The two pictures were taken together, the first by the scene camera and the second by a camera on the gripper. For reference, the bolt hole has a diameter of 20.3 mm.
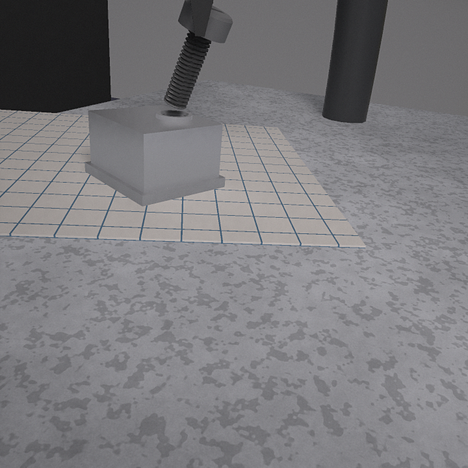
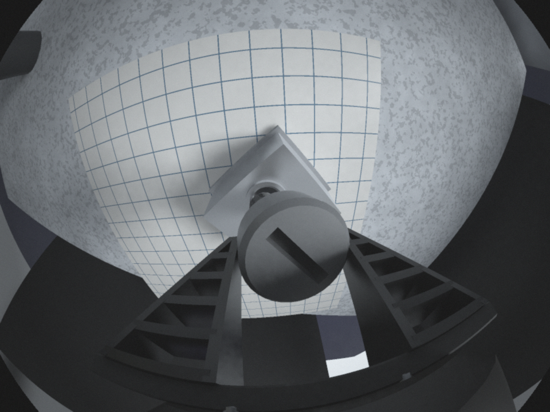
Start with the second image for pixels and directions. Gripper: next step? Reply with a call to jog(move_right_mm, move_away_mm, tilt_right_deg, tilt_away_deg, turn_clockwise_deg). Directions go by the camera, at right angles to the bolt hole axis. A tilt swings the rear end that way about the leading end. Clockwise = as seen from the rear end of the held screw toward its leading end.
jog(2.4, 0.1, -8, 19, 0)
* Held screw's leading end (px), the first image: [174, 103]
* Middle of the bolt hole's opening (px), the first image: [174, 113]
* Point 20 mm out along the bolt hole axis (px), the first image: [174, 88]
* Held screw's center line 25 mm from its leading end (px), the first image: [185, 75]
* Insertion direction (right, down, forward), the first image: [-0.08, 0.90, 0.44]
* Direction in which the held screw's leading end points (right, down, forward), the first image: [-0.41, 0.76, 0.51]
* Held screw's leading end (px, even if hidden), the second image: [263, 206]
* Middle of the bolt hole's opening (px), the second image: [266, 201]
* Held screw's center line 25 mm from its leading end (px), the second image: [270, 216]
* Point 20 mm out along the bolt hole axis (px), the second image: [267, 217]
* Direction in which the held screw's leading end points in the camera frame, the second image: [-0.22, -0.22, 0.95]
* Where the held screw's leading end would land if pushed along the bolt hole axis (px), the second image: [263, 201]
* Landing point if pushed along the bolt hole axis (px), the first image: [174, 112]
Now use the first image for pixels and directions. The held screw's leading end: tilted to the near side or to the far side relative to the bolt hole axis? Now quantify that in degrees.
10° to the far side
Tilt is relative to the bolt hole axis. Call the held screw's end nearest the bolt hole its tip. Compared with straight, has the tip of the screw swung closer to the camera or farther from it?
farther
